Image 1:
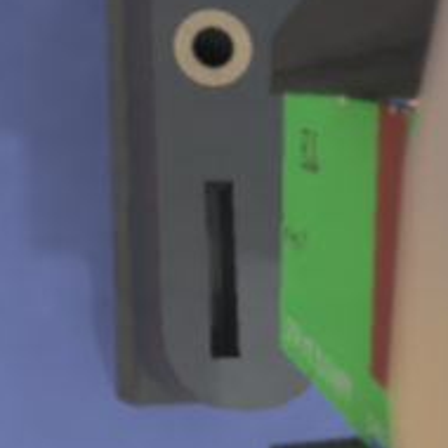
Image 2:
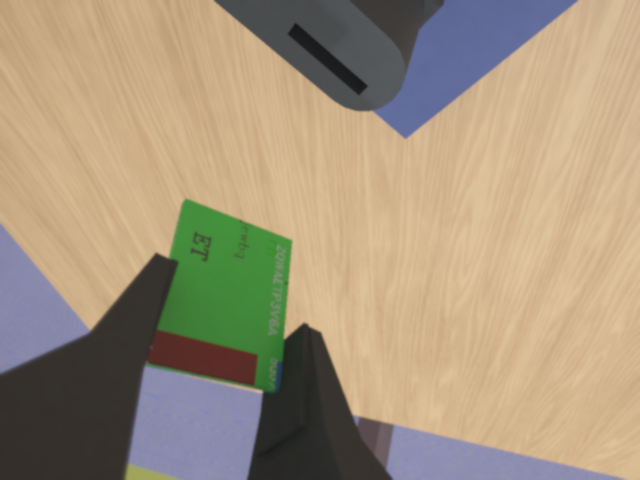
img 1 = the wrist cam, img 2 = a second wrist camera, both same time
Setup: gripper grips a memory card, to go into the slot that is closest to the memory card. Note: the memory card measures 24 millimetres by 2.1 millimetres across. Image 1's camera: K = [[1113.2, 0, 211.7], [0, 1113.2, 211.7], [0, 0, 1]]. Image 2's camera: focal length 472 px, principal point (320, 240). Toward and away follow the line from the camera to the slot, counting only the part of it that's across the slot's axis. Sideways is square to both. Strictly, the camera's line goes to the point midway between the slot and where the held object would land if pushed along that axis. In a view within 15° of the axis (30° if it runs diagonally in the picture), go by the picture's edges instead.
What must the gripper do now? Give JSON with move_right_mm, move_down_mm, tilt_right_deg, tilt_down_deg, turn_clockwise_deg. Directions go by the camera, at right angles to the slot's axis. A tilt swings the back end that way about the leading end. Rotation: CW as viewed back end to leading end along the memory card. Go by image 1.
{"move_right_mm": 4.3, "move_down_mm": -0.2, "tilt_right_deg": -1, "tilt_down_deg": -16, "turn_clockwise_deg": 0}
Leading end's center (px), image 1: (292, 219)
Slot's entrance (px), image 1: (221, 268)
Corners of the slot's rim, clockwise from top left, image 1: (203, 180), (232, 180), (240, 358), (210, 359)
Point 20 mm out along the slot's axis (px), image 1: (248, 256)
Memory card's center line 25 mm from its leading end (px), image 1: (380, 273)
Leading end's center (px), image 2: (240, 221)
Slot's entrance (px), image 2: (328, 60)
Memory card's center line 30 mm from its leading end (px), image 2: (216, 367)
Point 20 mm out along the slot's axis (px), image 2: (308, 99)
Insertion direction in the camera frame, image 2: [0.27, -0.73, 0.63]
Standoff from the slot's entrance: 61.5 mm
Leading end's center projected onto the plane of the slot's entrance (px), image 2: (320, 70)
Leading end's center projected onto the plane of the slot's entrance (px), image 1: (193, 270)
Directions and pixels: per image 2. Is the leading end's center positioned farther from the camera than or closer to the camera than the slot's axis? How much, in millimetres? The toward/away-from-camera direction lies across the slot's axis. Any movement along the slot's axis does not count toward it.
Farther, 4.2 mm
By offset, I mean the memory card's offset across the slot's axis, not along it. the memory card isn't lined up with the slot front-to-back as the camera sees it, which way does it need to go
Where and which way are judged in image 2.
forward, toward the camera
